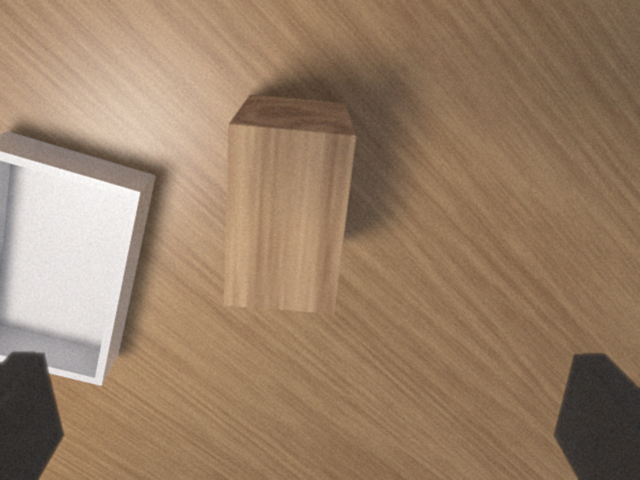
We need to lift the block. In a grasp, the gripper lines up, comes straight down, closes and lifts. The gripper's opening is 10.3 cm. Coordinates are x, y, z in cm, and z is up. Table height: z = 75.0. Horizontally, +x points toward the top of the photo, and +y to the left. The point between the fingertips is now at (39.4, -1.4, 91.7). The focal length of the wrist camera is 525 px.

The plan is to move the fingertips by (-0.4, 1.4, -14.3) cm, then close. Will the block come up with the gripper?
Yes

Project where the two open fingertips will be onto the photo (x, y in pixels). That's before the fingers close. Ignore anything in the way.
(167, 190) and (394, 191)

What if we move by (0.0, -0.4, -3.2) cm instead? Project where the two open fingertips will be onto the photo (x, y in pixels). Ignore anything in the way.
(128, 310) and (525, 311)

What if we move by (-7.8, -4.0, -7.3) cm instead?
(284, 426) and (546, 426)
